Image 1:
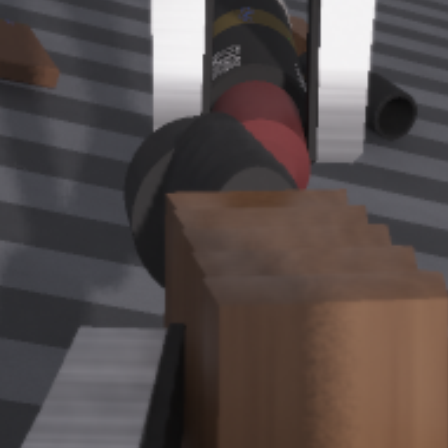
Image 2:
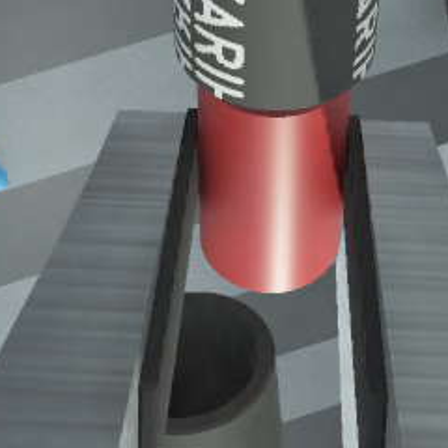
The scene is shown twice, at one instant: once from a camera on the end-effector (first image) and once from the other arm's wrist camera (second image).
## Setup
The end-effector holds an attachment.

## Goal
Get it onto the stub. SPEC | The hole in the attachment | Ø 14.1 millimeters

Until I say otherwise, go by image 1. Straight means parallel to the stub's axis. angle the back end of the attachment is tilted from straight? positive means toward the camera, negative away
+8°
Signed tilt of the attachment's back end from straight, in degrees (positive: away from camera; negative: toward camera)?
-8°
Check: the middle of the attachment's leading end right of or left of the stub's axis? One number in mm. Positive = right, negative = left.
-7.6
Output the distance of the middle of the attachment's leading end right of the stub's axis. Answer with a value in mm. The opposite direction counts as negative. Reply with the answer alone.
-7.6
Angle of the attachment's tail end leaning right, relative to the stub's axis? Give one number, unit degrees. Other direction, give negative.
6
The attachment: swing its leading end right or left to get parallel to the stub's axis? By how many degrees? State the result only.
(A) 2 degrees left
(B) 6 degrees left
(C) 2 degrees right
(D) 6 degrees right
D
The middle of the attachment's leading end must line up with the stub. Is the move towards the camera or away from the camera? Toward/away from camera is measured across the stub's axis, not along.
away
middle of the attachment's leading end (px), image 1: (198, 189)
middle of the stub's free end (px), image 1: (260, 173)
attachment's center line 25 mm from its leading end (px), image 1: (220, 229)
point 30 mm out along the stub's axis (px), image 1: (268, 255)
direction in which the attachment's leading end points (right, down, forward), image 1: [-0.17, 0.05, 0.98]
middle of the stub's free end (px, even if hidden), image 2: (269, 247)
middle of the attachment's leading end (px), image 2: (187, 356)
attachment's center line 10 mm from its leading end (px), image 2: (196, 431)
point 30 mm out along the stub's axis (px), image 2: (264, 438)
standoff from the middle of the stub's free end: 13.9 mm
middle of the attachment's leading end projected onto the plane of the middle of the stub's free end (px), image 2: (184, 262)
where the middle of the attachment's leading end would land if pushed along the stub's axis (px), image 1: (199, 156)
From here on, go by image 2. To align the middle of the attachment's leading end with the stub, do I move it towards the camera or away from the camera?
away
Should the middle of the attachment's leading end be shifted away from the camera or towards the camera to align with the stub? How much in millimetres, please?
away, 1.6 mm
